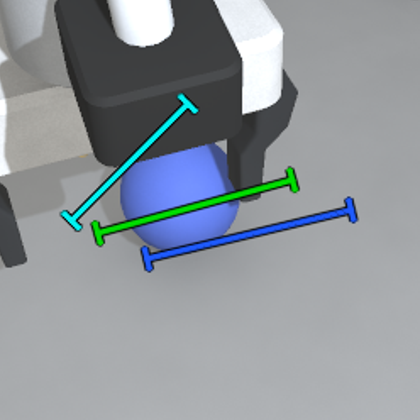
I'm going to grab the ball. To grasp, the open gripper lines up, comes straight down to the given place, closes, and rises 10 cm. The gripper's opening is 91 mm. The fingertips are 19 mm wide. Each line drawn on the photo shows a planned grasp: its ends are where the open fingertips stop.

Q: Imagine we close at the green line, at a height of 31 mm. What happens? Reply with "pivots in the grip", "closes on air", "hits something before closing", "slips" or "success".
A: success
